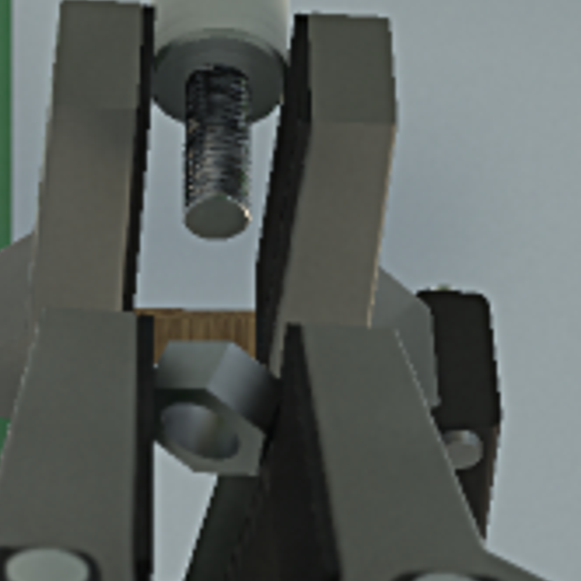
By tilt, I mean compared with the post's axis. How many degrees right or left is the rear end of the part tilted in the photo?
21° left.
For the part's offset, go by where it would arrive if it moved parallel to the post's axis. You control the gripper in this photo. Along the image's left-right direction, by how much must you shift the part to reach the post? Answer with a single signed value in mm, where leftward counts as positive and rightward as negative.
+1 mm
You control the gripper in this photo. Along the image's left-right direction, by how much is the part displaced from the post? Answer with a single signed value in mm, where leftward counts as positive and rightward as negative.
-1 mm
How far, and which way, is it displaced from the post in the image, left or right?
1 mm right
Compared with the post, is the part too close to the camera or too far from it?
Too close
